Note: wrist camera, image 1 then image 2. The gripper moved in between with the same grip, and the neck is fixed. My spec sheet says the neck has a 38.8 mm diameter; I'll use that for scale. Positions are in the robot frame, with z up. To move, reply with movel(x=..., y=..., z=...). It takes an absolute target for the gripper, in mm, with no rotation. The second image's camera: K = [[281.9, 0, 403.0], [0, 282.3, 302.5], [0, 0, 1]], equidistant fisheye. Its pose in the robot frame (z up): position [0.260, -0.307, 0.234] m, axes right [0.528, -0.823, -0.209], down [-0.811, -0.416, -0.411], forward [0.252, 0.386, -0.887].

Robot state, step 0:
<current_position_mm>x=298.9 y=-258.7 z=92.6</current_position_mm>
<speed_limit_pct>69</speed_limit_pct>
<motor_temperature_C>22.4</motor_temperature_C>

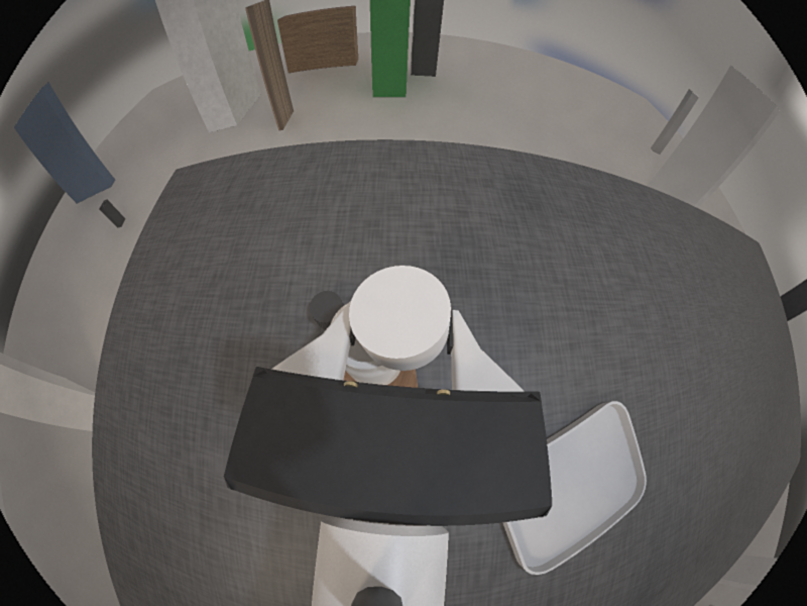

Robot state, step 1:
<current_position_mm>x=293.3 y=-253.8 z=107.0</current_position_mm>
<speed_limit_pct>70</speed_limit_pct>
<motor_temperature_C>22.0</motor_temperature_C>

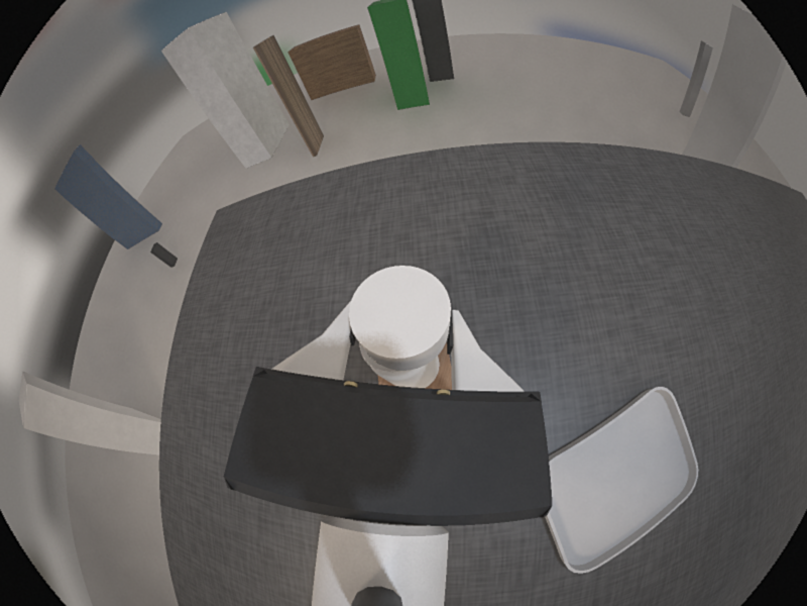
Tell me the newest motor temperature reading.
22.0 C
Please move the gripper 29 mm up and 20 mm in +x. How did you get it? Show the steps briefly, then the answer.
Now at x=293.3 y=-253.8 z=107.0
Move by x=20.0 y=0.0 z=29.0
x: 293.3 + 20.0 = 313.3
y: -253.8 + 0.0 = -253.8
z: 107.0 + 29.0 = 136.0
=> movel(x=313.3, y=-253.8, z=136.0)
